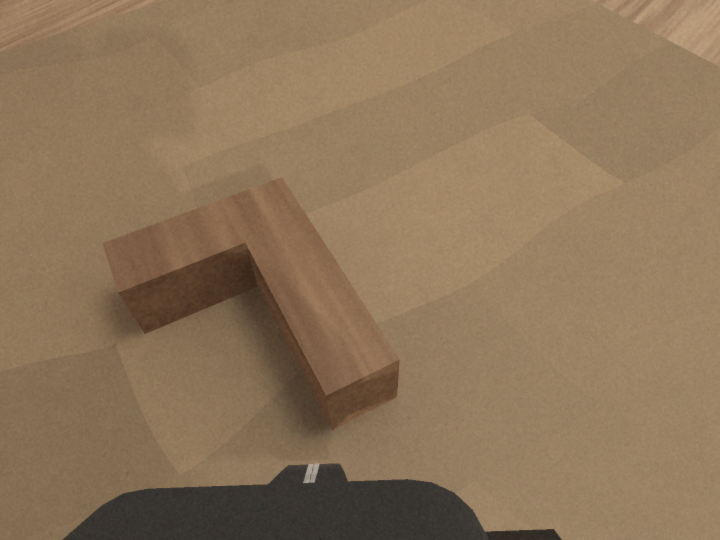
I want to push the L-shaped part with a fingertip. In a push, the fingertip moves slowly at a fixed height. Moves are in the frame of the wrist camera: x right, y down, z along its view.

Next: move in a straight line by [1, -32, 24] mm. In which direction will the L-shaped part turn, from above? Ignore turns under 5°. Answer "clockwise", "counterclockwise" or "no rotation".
counterclockwise

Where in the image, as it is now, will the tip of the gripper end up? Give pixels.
[322, 345]

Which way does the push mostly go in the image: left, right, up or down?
up

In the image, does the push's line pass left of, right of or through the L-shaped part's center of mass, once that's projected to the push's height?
Right of it
